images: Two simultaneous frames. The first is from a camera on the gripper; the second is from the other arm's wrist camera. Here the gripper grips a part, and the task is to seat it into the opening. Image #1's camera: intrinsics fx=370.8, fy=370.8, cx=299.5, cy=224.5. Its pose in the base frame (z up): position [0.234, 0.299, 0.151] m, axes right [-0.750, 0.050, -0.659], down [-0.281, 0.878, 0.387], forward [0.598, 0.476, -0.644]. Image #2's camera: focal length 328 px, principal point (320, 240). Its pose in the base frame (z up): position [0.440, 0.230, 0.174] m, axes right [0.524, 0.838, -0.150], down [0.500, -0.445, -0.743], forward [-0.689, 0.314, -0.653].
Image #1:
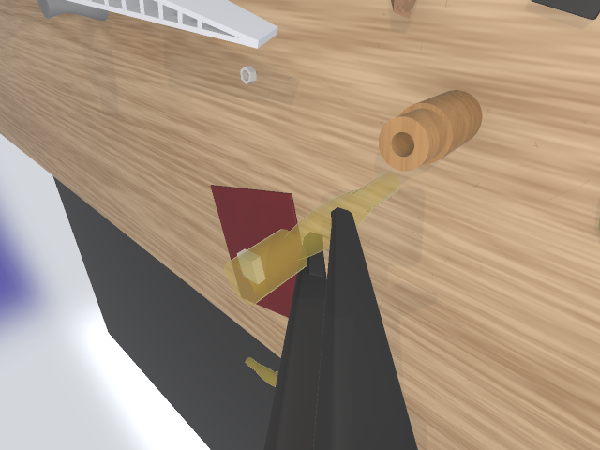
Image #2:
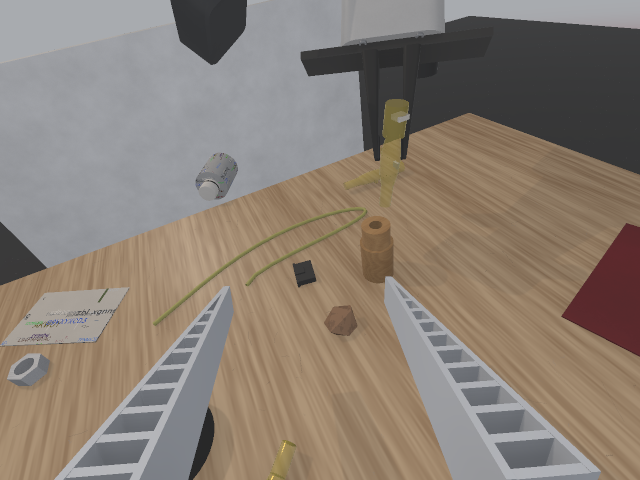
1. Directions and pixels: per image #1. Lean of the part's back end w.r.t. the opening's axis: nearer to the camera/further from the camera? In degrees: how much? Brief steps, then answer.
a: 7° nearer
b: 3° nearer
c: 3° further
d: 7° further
Tip at (391, 181)
50 mm back along its center line: (292, 248)
If it were straight, that would be at (299, 238)
The difference has a component of 12.5 px further from the camera
At about 2.21 px/mm, that's 12.5 / 2.21 = 5.7 mm
Its back end leans asin(5.7 / 50) = 7° that way, so its tip points nearer to the camera
Answer: d
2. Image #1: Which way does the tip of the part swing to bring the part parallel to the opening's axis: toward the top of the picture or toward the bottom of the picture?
Down
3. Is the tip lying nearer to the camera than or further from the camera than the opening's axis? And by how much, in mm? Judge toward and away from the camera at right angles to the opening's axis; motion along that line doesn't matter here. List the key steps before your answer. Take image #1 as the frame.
Image #1: tip at (391, 181), opening at (402, 144)
Image #2: tip at (384, 204), opening at (375, 224)
Let g be the gap along the axis, d the offset away from image #1's camera, and s the offset downward in image #1
s ≈ 9.8 mm
In image #1 it looks 9.1 mm out along the axis: 0.51 g + 0.86 d - 0.06 s = 9.1
In image #2 it looks 13.9 mm out along the axis: 0.77 g - 0.17 d + 0.61 s = 13.9
Solving: g = 11.3 mm, d = 4.6 mm
Answer: Further, 4.6 mm
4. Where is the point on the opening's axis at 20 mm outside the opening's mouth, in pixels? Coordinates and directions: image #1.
(374, 159)
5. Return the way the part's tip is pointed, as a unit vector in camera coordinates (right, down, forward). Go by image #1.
[0.70, -0.45, 0.55]
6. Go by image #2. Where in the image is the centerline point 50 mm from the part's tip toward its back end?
(393, 135)
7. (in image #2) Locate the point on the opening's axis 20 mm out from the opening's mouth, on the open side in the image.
(374, 201)
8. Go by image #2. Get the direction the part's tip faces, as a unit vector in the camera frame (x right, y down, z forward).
[0.03, 0.74, 0.67]
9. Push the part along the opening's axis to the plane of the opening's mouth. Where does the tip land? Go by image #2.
(385, 217)
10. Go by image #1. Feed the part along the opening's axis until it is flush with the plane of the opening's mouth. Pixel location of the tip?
(405, 172)
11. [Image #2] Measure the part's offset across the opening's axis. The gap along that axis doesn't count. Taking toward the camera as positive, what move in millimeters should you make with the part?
8.4 mm
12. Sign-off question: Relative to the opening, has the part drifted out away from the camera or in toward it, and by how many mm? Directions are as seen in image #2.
Out away from the camera, 8.4 mm
